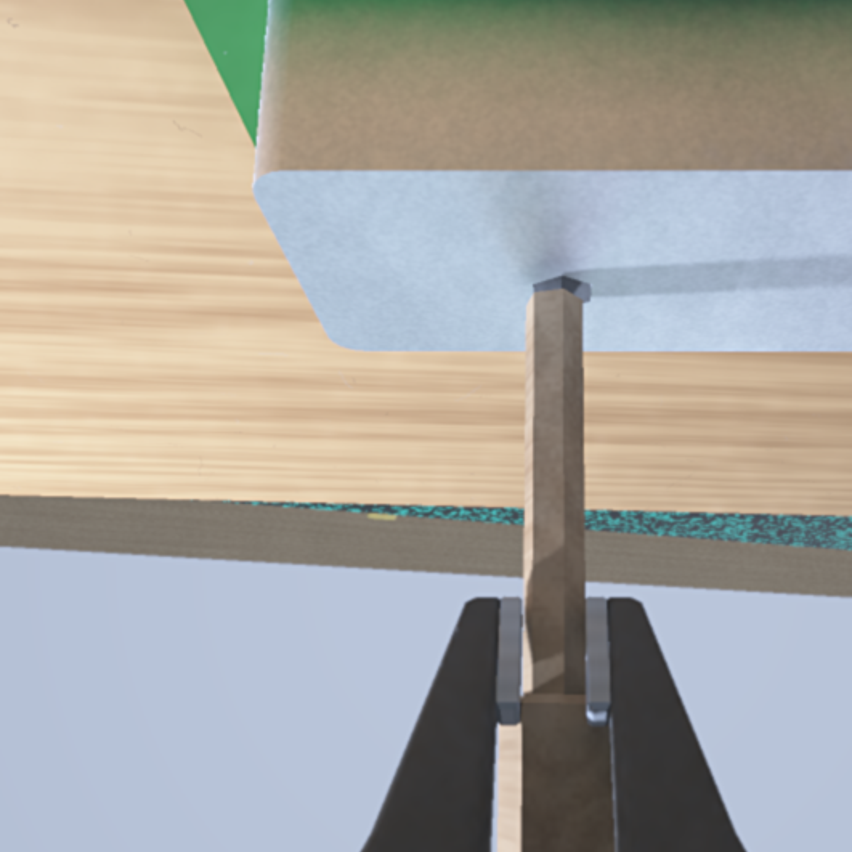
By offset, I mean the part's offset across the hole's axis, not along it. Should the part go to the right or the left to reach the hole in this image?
The right

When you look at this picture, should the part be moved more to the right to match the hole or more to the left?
right

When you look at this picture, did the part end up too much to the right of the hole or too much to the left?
left

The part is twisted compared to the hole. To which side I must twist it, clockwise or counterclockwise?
Counterclockwise

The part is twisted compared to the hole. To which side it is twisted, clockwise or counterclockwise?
Clockwise

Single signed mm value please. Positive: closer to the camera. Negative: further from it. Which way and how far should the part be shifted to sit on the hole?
-1.8

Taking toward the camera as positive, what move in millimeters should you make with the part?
-1.8 mm

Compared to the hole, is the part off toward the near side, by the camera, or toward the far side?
Toward the near side, 1.8 mm.
